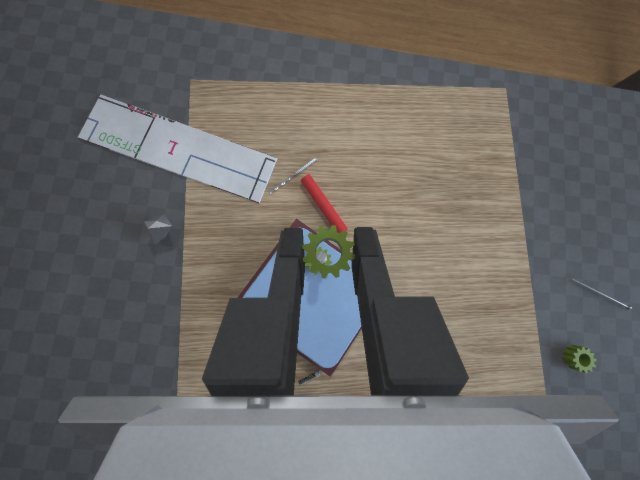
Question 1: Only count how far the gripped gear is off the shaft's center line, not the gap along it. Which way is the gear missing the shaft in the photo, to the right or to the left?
It's missing it to the left.
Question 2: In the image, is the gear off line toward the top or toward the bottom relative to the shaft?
Toward the bottom
